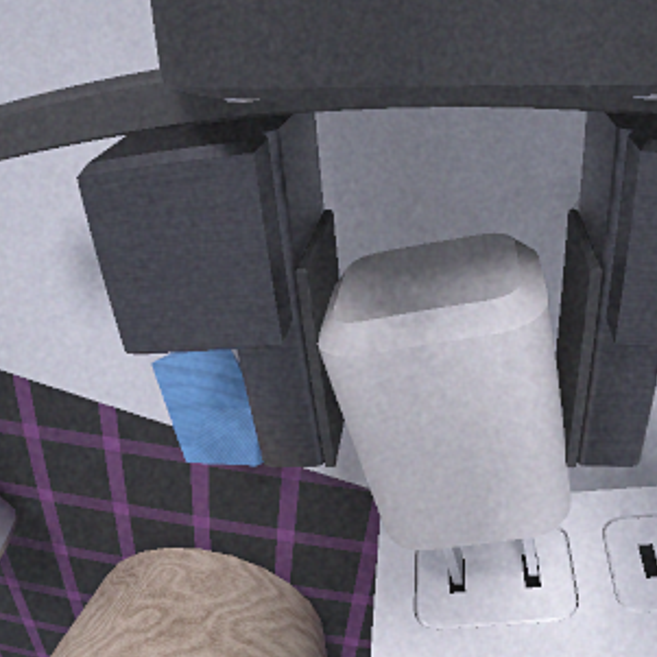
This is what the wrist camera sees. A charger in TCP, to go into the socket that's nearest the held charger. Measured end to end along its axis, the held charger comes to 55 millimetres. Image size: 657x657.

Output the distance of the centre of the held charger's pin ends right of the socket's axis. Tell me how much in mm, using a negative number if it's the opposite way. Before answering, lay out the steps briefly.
Tip at (495, 566), socket at (494, 572)
Gap along the axis ≈ 0.9 mm
Pushed straight in, it lands at (495, 569)
Its miss has a component of 1.7 px right
Scale that way ≈ 5.86 px/mm
Offset = 1.7 / 5.86 = 0.3 mm
Answer: +0.3

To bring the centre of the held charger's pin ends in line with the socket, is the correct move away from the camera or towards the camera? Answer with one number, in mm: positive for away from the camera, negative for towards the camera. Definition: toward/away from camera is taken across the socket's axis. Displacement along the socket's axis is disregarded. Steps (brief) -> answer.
Tip at (495, 566), socket at (494, 572)
Gap along the axis ≈ 0.9 mm
Pushed straight in, it lands at (495, 569)
Its miss has a component of 3.1 px away from the camera
Scale that way ≈ 4.53 px/mm
Offset = 3.1 / 4.53 = 0.7 mm
Answer: -0.7

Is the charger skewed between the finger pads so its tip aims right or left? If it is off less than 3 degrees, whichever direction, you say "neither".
right

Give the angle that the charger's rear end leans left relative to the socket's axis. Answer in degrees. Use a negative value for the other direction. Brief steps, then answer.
Tip at (495, 566)
50 mm back along its center line: (435, 308)
If it were straight, that would be at (478, 303)
The difference has a component of 43.4 px left
At about 8.14 px/mm, that's 43.4 / 8.14 = 5.3 mm
Its rear end leans asin(5.3 / 50) = 6° that way, so its tip points right
Answer: +6

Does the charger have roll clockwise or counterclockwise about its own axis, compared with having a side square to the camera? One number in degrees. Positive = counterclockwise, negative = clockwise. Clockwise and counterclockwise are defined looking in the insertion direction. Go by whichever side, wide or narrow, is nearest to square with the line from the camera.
-8

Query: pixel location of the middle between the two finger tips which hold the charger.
(451, 424)
